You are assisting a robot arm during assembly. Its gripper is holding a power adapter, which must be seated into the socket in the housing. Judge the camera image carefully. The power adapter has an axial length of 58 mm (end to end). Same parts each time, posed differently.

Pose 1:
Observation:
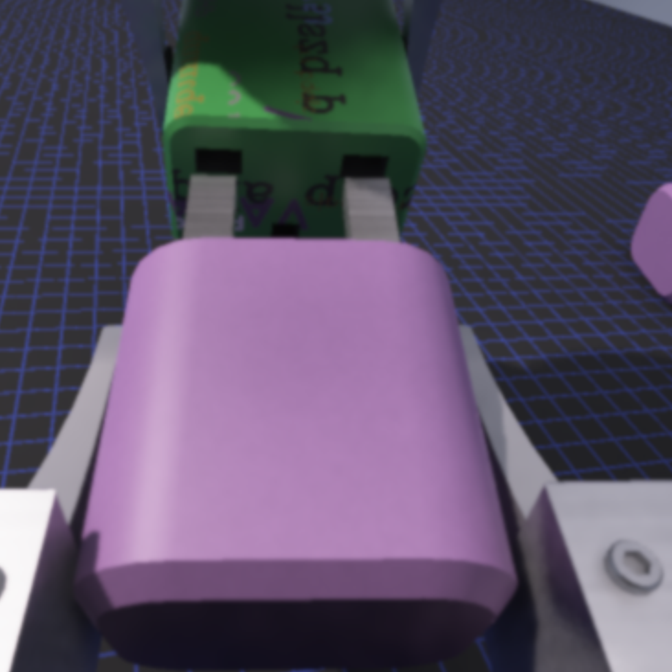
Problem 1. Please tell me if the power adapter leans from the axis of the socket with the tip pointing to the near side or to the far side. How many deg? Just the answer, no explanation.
2° to the far side
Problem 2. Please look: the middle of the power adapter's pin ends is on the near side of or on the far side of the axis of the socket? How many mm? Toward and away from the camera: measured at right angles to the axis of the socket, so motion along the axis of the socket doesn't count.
0 mm
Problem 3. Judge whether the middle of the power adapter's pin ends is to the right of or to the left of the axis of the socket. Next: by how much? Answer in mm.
0 mm
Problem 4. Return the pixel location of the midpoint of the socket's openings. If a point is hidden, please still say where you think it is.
[287, 209]
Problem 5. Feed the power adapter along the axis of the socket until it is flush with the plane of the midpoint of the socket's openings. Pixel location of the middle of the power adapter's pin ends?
[287, 208]

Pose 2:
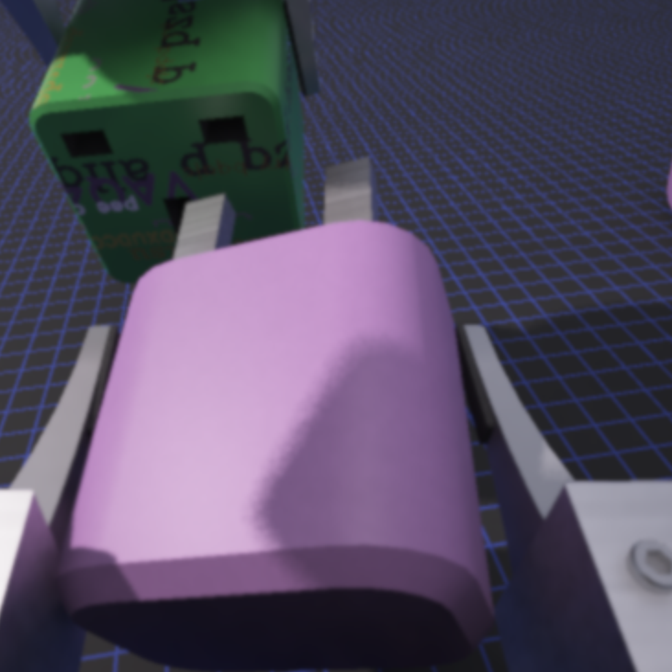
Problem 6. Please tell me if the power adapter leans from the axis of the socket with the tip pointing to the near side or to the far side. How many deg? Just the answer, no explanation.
2° to the far side
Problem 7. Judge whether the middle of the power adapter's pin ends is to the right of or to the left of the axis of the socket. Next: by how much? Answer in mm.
22 mm right
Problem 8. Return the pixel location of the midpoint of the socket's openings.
[171, 183]
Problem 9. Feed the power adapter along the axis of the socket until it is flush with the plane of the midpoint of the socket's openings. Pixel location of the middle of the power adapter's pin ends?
[300, 185]

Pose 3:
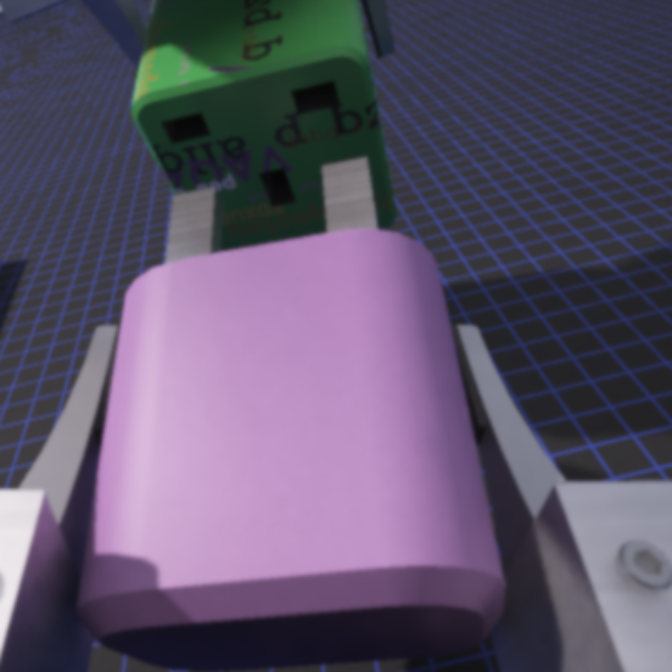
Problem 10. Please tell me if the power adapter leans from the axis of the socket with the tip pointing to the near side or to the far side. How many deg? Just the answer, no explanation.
0°
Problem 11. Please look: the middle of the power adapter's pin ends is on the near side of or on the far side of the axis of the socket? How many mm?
1 mm to the near side
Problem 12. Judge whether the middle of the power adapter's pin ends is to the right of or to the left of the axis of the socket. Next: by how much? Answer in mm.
3 mm right
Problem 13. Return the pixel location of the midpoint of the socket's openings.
[266, 157]
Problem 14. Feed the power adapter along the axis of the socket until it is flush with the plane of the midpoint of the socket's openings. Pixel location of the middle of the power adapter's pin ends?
[284, 151]

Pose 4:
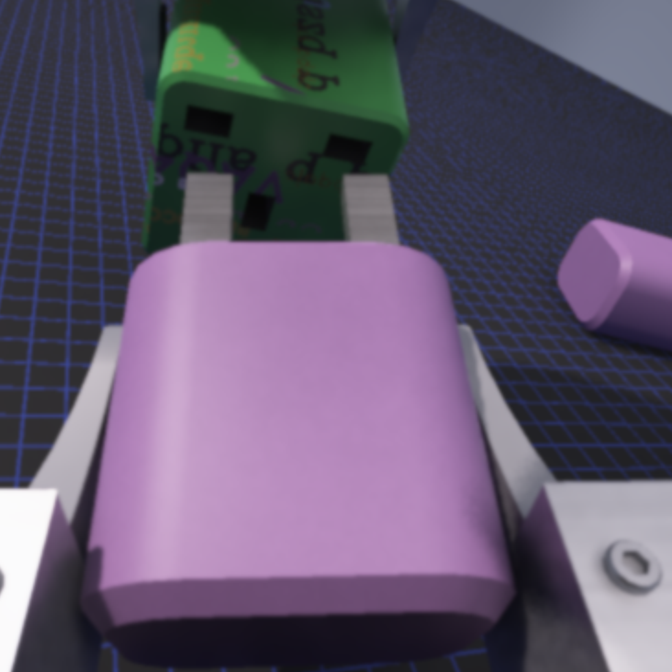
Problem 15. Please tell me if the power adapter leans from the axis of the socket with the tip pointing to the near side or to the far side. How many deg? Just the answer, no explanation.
0°
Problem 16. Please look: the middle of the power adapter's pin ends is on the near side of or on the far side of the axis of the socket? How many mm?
0 mm
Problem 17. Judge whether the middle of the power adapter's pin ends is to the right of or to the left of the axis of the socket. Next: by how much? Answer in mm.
3 mm right
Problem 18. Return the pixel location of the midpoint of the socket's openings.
[266, 180]
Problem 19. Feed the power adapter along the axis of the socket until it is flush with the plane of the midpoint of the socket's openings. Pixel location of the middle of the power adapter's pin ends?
[286, 180]

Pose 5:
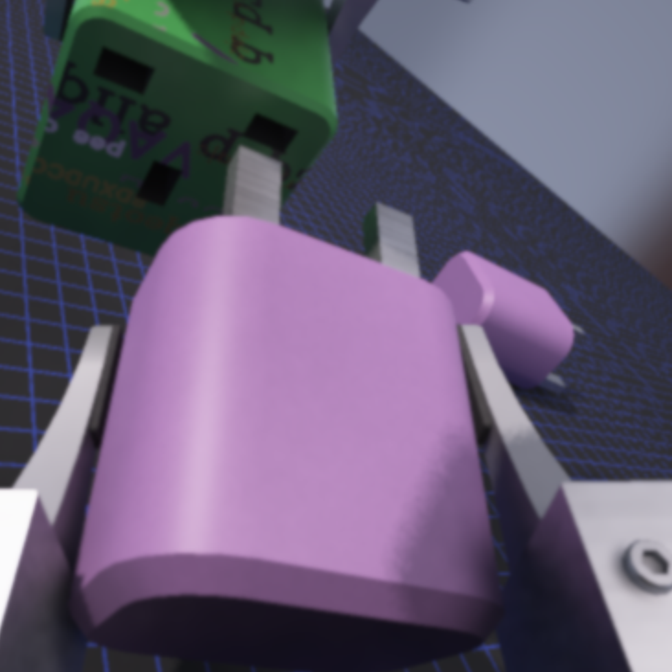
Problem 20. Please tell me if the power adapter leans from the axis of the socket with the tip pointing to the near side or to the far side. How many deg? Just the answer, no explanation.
1° to the far side
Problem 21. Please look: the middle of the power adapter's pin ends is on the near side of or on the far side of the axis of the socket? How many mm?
8 mm to the far side
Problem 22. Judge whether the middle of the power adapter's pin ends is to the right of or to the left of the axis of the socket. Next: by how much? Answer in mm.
18 mm right
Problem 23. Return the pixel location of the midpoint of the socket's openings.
[176, 151]
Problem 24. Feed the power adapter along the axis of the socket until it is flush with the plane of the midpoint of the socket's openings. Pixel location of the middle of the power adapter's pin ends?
[292, 197]

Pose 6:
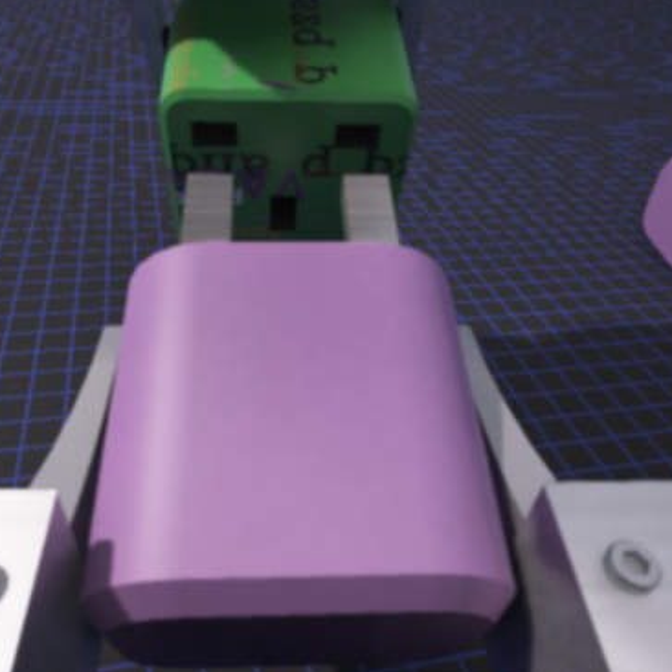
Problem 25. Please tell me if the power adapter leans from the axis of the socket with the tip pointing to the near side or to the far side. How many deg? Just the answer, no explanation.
0°
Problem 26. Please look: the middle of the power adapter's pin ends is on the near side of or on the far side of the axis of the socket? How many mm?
0 mm
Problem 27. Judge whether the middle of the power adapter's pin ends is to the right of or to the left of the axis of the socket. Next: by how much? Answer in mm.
0 mm
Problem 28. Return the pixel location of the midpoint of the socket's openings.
[284, 181]
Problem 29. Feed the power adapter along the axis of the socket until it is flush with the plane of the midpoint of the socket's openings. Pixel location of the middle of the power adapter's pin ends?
[284, 181]
